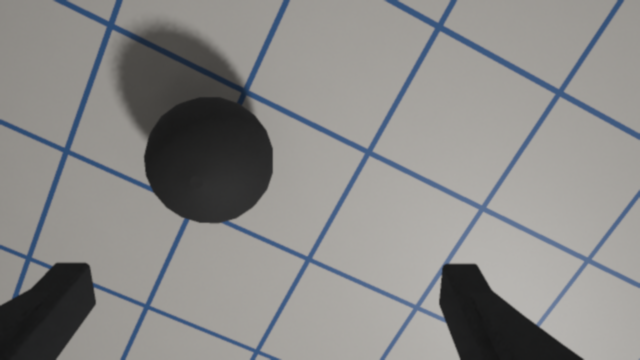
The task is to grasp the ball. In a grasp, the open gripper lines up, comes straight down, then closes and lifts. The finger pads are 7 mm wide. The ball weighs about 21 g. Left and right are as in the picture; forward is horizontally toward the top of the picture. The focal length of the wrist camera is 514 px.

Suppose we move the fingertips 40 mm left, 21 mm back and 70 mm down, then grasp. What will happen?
A finger catches its edge, and pushes it aside.
